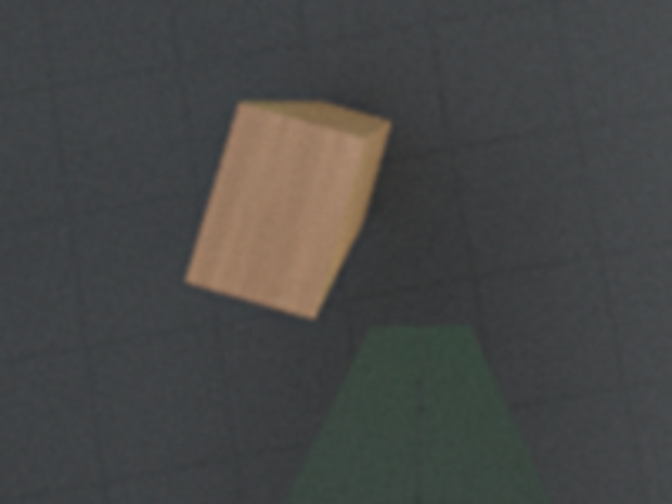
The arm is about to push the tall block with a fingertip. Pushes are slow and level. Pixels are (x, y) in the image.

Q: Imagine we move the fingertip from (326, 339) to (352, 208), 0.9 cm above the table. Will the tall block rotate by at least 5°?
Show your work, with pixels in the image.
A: In the image, it goes mostly up.
The center of mass is at (317, 179). Projected to the push's height, it's at (337, 164).
The push's line passes right of the center of mass.
Pushing up, right of the center of mass, turns it counterclockwise.
Answer: Yes
